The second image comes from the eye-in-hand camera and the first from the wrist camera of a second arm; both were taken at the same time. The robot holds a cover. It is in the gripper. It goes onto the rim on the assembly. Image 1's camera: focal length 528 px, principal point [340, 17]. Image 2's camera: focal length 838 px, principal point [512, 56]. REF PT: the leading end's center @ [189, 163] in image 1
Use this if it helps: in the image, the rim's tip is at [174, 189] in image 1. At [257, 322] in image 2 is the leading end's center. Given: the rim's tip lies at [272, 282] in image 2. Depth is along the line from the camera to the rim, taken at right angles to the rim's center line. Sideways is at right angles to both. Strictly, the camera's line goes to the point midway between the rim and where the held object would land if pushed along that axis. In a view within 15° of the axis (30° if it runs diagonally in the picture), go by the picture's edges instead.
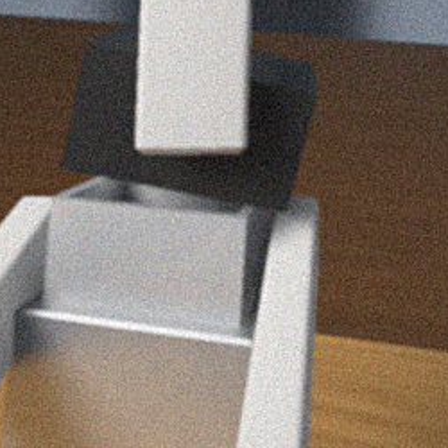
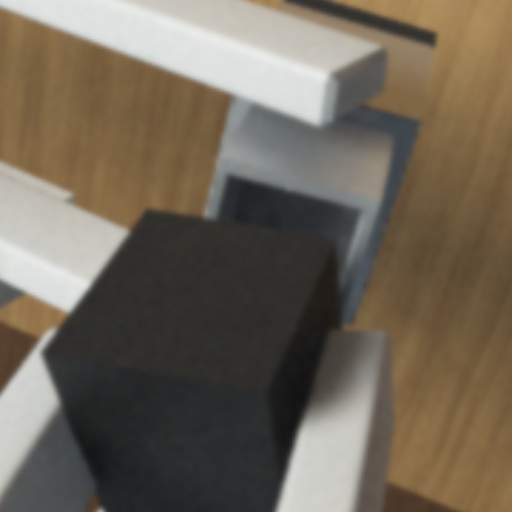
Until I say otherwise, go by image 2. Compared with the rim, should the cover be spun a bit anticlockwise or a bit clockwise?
clockwise

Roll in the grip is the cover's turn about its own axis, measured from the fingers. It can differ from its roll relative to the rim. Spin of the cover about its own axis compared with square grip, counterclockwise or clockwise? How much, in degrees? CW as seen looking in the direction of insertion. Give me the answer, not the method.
2 deg clockwise

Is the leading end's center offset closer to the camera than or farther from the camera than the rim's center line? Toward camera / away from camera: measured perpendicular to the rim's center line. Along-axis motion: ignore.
farther

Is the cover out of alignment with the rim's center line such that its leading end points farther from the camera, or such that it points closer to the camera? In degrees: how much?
13 deg closer

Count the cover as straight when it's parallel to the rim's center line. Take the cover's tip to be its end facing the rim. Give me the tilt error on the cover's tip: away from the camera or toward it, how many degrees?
Toward the camera, 13°

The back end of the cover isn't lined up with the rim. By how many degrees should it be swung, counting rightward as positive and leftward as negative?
+6°
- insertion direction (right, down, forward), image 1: [-0.06, 1.00, -0.03]
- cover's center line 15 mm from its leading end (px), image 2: [216, 405]
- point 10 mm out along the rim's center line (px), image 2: [257, 323]
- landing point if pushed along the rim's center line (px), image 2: [267, 296]
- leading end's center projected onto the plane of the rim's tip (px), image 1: [187, 191]

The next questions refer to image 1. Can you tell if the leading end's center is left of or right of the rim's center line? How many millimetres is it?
3 mm right
